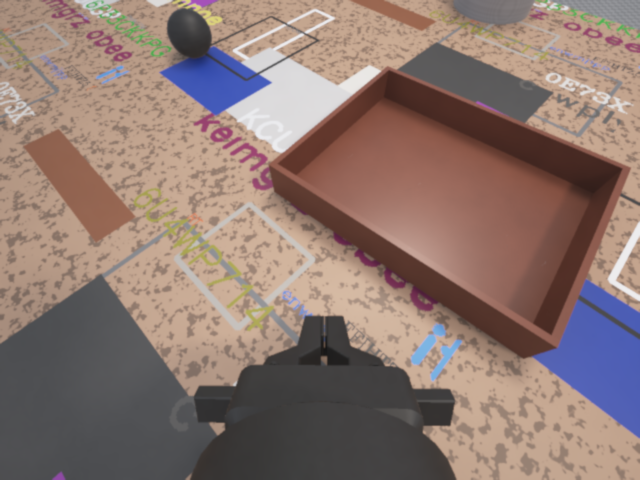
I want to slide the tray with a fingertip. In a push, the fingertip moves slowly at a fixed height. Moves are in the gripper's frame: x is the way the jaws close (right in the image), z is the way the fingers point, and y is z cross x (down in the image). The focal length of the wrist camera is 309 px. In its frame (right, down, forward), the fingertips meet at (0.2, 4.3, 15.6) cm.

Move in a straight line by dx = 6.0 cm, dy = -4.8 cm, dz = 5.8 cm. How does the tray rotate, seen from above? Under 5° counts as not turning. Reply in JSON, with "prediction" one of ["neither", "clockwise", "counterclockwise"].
{"prediction": "neither"}
